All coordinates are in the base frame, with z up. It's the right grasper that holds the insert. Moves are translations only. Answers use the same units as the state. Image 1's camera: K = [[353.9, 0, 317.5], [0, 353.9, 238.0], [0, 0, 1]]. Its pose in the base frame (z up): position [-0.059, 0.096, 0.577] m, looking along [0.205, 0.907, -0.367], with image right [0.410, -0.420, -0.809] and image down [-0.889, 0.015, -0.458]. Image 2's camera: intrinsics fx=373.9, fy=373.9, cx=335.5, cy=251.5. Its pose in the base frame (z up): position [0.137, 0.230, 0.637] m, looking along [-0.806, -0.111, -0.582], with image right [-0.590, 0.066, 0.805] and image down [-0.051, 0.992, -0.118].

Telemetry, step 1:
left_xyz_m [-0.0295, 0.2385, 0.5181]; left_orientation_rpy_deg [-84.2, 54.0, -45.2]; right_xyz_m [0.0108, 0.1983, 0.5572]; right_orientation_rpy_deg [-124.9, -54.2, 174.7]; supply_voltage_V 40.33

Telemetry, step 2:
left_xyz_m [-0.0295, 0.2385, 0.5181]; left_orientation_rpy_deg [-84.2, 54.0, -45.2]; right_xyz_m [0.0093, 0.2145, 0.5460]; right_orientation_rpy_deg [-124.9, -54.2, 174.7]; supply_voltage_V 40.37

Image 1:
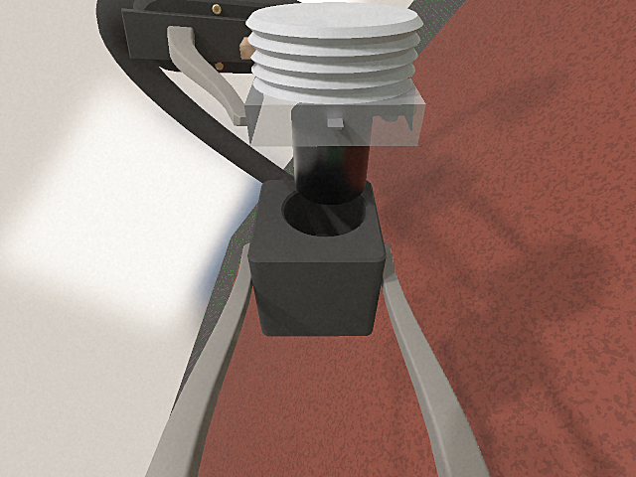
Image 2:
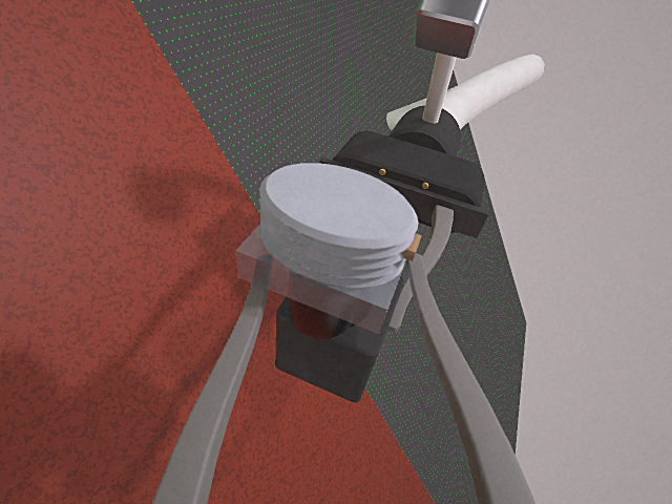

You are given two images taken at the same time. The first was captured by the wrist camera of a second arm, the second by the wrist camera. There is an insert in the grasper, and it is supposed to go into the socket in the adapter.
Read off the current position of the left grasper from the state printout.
[-0.0295, 0.2385, 0.5181]

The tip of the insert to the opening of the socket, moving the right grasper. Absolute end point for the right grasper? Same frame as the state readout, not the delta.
[-0.0031, 0.2087, 0.5458]

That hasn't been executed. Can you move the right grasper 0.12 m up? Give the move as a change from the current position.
[0.0000, 0.0000, 0.1200]
